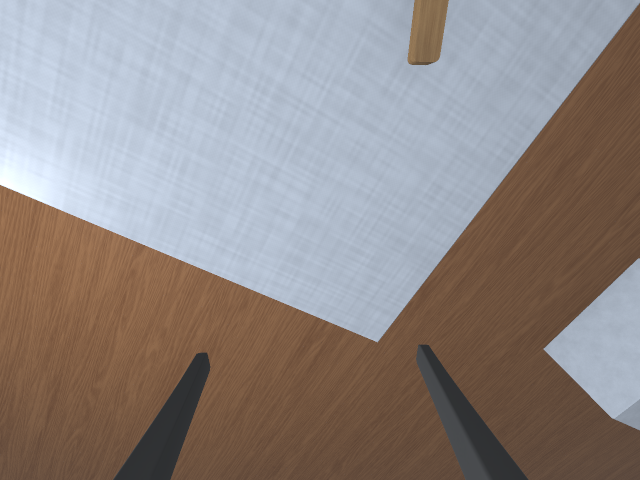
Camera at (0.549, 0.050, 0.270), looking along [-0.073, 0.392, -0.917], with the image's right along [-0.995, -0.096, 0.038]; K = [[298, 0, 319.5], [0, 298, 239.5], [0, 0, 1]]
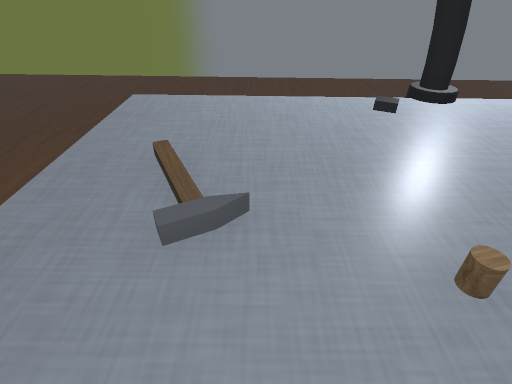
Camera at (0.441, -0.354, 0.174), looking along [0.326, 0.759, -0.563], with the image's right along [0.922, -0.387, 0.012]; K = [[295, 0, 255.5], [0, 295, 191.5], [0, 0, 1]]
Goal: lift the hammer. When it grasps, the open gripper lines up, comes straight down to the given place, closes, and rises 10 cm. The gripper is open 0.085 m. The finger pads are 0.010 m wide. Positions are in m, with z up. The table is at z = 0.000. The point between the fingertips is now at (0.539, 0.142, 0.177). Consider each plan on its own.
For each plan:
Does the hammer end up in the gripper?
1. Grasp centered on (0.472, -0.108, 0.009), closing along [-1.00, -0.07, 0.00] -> Yes
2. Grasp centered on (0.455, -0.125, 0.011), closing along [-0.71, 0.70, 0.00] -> No
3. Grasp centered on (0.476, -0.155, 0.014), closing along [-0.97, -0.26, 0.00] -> No
